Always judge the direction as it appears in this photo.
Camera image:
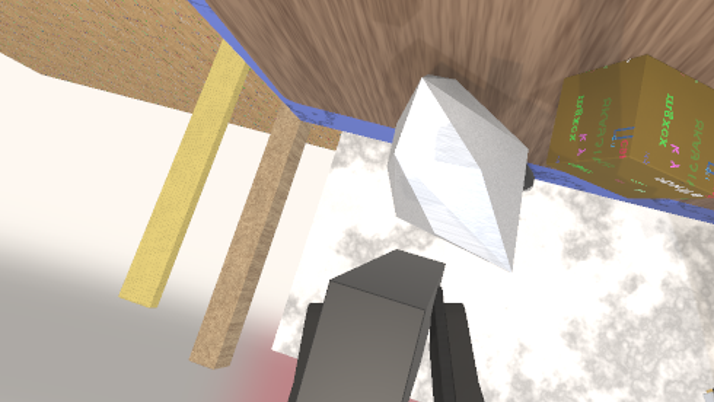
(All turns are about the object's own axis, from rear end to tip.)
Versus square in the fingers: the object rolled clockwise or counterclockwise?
clockwise
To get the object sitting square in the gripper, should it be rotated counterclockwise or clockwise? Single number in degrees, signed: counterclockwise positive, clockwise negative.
16
